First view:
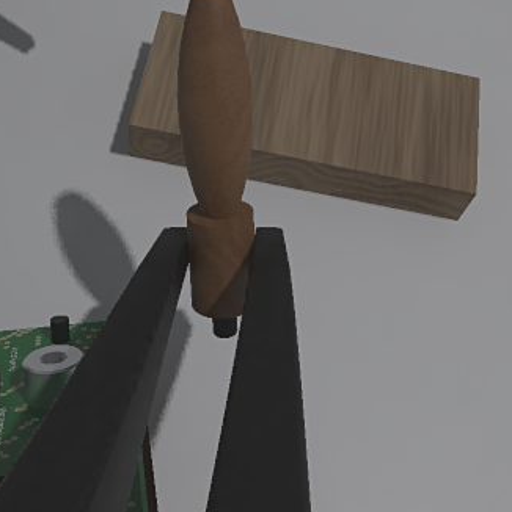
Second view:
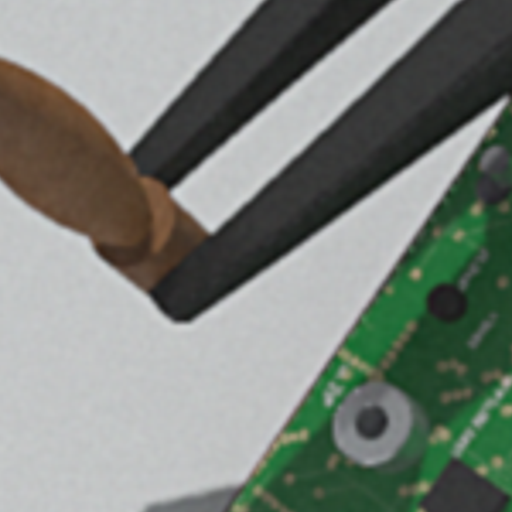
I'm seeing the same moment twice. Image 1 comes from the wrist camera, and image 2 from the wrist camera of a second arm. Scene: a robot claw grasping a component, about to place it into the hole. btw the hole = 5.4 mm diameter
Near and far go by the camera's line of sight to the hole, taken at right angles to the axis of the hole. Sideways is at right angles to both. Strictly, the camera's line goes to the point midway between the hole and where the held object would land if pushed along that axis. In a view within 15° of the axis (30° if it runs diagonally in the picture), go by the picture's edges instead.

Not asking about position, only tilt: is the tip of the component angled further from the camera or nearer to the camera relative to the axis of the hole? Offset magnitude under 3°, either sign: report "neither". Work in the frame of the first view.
Further

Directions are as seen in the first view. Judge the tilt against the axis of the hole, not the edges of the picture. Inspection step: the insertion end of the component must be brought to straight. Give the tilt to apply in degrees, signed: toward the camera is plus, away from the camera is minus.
7°

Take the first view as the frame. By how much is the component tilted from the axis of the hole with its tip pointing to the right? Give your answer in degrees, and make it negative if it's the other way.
+2

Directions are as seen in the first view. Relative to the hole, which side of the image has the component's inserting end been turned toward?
Right

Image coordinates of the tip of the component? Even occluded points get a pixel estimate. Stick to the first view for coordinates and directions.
(225, 331)

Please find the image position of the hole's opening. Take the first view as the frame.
(53, 357)

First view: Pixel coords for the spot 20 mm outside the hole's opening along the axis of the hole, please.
(47, 265)

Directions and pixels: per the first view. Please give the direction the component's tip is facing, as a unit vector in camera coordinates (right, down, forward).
[0.00, 0.94, 0.35]

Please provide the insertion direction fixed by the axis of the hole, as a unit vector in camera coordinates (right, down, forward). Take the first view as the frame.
[-0.01, 0.97, 0.24]

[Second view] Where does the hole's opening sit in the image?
(371, 422)

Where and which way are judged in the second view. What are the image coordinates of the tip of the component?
(207, 290)

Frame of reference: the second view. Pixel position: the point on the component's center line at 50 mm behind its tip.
(54, 155)

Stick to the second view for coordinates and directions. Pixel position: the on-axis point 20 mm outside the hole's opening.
(313, 394)

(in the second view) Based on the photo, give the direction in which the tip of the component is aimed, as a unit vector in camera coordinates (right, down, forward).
[0.45, 0.17, 0.87]

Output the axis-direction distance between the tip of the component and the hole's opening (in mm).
3 mm

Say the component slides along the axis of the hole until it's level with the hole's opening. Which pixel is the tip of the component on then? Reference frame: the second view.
(216, 294)

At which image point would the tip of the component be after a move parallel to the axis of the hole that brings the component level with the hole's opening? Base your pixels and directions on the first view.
(225, 343)

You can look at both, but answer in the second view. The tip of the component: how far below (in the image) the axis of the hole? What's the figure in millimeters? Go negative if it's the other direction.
-6

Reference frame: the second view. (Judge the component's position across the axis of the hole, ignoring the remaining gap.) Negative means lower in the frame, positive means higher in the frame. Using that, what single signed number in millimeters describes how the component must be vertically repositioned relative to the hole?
-6 mm

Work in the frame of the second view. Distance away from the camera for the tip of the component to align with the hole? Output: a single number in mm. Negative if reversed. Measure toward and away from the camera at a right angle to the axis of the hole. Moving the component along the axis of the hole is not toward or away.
-34

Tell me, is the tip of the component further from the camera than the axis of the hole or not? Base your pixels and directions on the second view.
Yes
